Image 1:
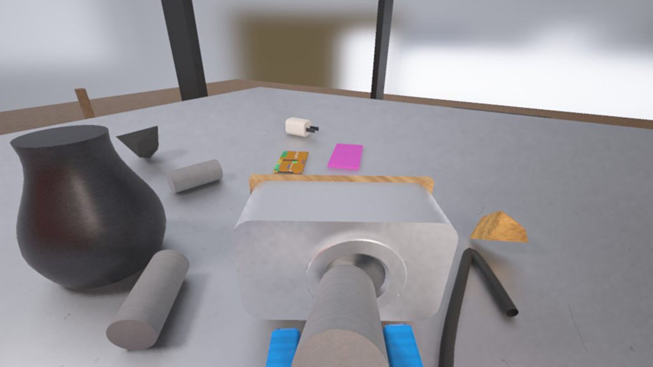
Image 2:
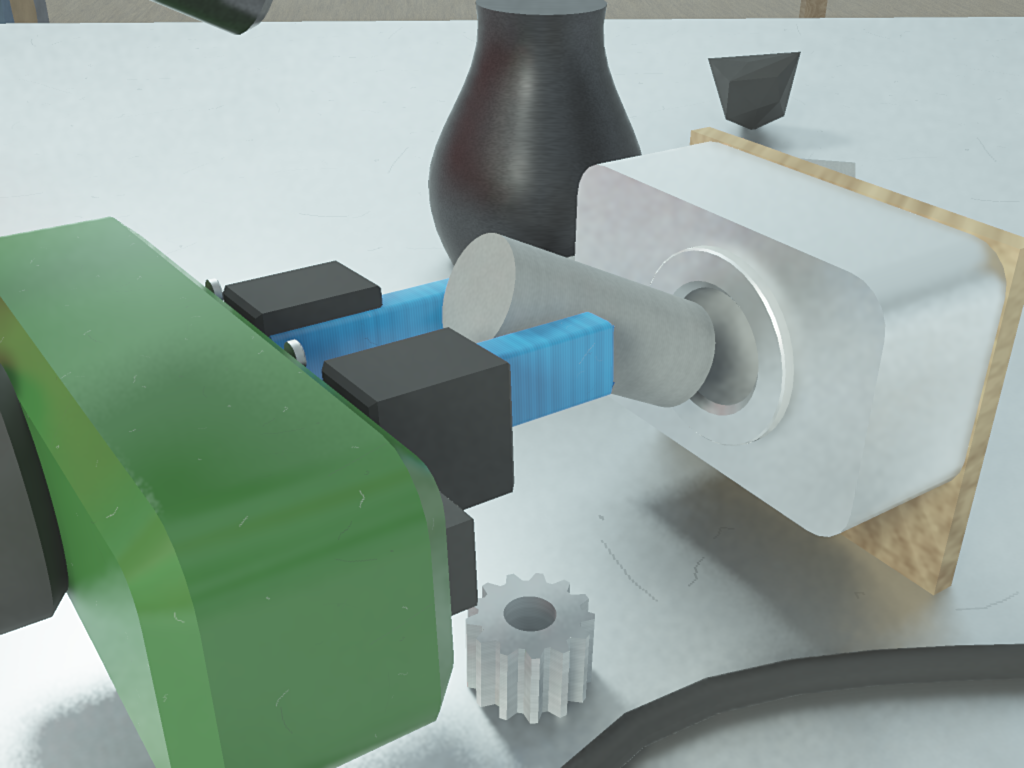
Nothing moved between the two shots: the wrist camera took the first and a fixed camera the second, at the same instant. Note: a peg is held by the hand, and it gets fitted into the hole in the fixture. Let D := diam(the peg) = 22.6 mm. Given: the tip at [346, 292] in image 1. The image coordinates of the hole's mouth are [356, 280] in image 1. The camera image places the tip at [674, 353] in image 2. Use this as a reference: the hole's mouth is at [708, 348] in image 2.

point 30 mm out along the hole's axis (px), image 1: [364, 351]
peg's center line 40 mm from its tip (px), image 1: [341, 353]
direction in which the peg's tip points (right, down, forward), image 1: [0.10, -0.01, 1.00]
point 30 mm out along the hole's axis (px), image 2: [591, 387]
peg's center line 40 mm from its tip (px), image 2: [520, 306]
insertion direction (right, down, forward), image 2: [0.83, -0.26, 0.49]
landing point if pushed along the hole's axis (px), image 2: [693, 347]
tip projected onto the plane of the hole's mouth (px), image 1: [345, 282]

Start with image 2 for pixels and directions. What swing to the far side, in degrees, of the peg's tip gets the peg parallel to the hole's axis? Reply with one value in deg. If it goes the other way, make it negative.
-11

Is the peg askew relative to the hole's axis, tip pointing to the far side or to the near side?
far side

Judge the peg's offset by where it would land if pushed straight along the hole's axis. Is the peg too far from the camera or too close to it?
Too far from the camera, by 4.3 mm.

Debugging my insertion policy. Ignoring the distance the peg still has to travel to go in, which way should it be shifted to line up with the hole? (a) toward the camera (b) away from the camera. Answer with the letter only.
a

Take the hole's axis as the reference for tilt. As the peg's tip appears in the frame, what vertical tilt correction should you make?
Tip tilted up
